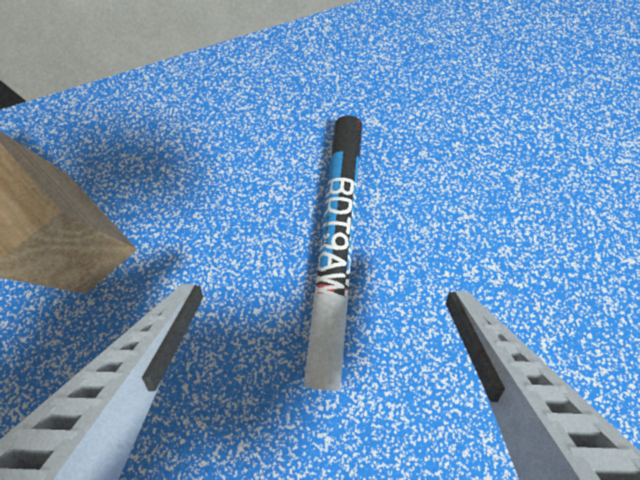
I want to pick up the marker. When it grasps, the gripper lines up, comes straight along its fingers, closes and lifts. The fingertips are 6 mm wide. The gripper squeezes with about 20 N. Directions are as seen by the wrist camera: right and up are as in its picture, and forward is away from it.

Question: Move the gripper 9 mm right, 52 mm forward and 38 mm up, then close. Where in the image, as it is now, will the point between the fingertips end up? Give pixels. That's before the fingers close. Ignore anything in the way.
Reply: (340, 203)

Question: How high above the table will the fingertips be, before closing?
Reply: 12 mm

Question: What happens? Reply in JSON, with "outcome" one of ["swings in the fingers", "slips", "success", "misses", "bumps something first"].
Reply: {"outcome": "success"}
